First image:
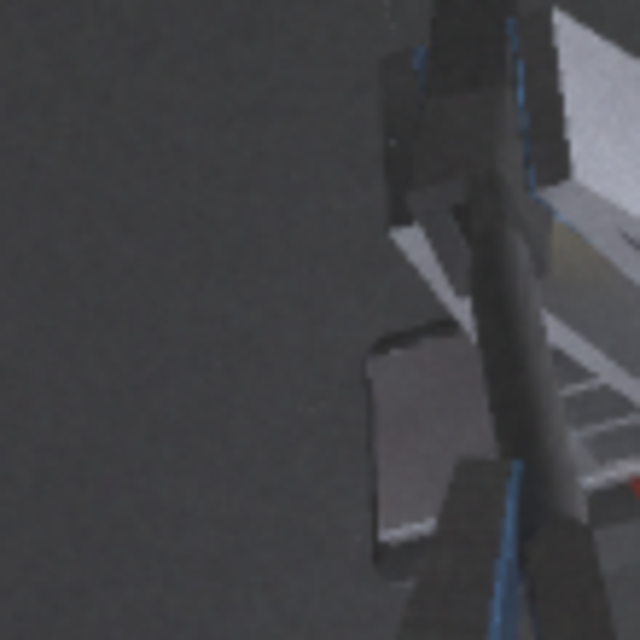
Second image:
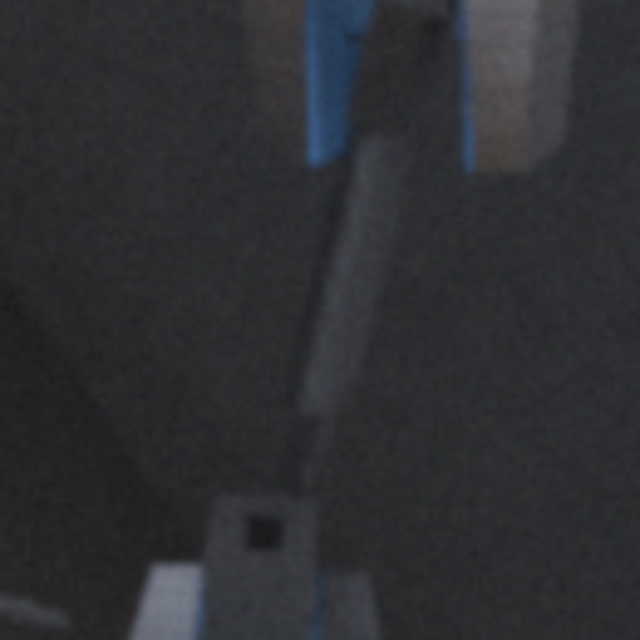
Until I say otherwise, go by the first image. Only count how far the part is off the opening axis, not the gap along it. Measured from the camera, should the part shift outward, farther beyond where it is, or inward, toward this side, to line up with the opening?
Outward

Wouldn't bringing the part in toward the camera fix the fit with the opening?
No

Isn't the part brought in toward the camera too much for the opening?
Yes

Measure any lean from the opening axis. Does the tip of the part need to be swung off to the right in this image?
Yes.

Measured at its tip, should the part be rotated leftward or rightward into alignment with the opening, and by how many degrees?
Rightward, 14°

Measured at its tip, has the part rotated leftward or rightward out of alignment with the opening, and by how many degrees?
Leftward, 14°

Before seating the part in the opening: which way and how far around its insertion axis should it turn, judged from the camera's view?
counterclockwise 16°

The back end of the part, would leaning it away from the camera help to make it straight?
No

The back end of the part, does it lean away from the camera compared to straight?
Yes
